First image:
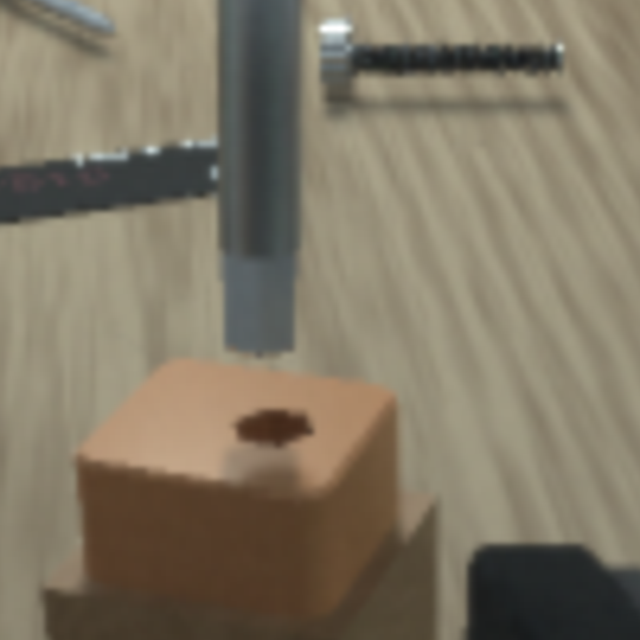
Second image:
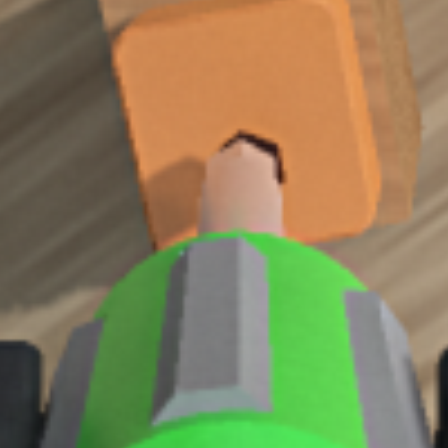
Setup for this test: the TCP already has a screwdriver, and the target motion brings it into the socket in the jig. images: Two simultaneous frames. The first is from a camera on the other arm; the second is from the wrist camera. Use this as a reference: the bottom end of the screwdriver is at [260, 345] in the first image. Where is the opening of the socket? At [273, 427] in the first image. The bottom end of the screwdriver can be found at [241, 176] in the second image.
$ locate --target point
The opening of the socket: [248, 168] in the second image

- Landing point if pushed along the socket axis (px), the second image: [249, 158]
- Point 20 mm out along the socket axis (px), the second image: [228, 212]
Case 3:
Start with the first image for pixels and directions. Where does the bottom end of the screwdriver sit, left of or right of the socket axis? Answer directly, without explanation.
Left
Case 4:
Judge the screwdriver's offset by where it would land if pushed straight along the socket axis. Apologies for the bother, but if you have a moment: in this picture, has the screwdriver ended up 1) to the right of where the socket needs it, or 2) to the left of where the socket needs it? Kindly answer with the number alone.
2
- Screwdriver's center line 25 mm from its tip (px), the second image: [240, 231]
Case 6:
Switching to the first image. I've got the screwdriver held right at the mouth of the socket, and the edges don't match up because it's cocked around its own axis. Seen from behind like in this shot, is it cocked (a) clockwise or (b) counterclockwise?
a
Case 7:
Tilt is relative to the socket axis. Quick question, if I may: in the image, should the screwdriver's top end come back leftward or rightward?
It should come back 2° leftward.
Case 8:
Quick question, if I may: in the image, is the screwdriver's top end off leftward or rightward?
It is off 2° rightward.
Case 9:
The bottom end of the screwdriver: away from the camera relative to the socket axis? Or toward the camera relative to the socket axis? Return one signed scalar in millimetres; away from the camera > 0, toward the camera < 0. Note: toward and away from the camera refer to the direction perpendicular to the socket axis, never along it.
0.7
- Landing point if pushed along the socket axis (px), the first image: [264, 424]
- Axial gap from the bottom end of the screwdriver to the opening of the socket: 8.6 mm
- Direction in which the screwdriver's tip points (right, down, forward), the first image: [0.03, 0.92, 0.38]
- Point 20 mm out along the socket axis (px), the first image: [264, 238]
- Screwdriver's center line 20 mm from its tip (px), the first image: [260, 143]
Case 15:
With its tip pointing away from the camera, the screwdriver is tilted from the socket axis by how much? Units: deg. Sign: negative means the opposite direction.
-5
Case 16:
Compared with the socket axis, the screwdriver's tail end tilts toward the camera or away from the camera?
Away
